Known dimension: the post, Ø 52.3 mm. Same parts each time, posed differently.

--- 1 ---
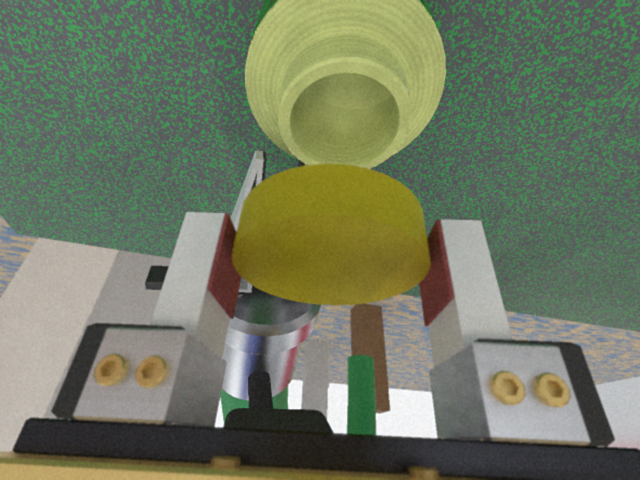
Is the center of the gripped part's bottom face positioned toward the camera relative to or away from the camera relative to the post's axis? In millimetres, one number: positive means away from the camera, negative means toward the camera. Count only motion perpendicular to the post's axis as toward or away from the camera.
2.8
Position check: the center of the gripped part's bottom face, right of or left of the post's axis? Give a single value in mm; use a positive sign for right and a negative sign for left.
-4.8
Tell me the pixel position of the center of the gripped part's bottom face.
x=331, y=227
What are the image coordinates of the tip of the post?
x=344, y=126

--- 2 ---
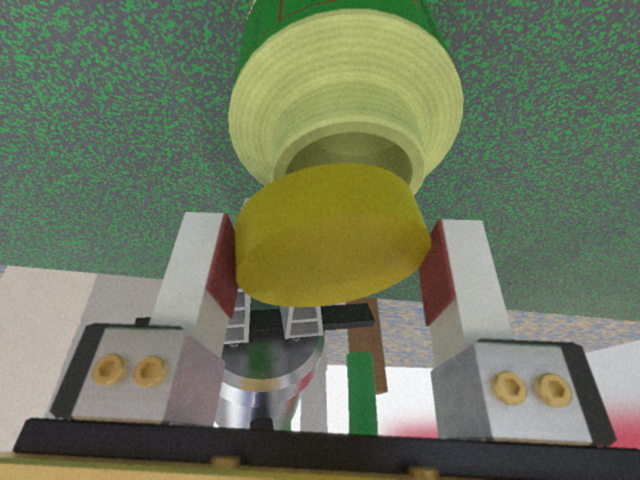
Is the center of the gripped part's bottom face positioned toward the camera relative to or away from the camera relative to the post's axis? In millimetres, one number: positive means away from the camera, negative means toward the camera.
1.7
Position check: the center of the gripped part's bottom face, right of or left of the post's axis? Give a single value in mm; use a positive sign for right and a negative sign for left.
-8.0
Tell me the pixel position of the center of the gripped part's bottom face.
x=326, y=227
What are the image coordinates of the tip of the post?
x=347, y=183
